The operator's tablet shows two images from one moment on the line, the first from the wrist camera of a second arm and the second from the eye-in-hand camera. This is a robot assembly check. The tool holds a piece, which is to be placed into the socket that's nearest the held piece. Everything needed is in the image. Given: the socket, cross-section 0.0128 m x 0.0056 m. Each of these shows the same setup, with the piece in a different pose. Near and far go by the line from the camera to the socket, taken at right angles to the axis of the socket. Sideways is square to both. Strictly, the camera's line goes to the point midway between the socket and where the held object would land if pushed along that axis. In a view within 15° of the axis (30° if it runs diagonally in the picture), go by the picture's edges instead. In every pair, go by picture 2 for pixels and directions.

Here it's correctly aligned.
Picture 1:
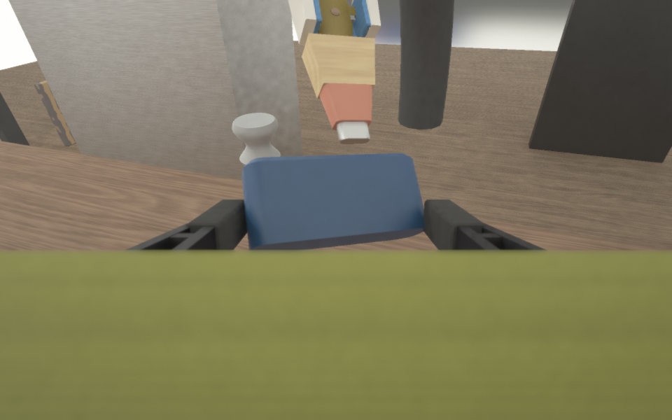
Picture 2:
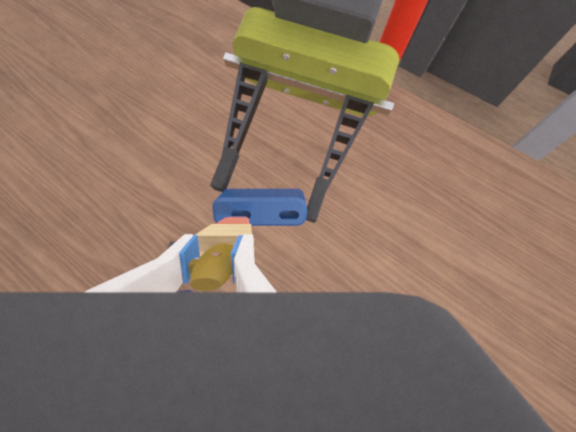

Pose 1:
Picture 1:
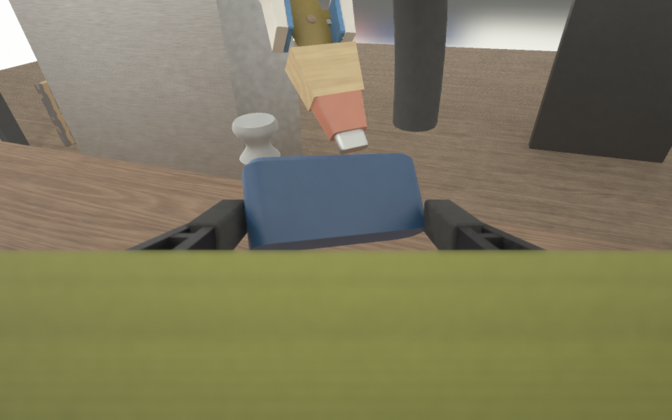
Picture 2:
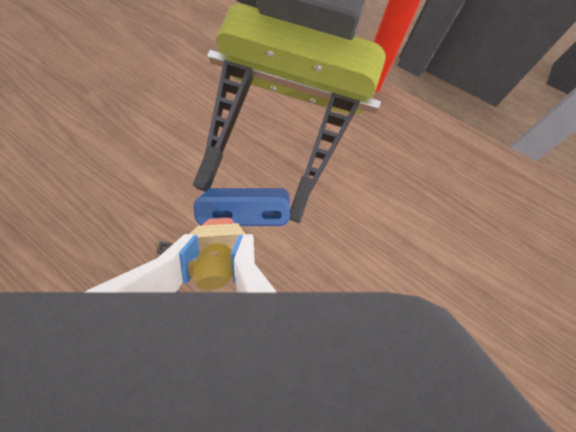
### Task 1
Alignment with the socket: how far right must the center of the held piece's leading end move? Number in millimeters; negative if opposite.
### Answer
0
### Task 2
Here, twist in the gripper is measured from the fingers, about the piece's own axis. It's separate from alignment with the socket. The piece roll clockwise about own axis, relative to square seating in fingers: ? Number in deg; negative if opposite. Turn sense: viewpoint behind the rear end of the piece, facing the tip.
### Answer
0
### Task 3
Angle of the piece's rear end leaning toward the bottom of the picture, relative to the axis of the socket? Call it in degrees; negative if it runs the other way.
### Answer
-1
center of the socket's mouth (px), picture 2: [222, 215]
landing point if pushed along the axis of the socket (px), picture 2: [222, 217]
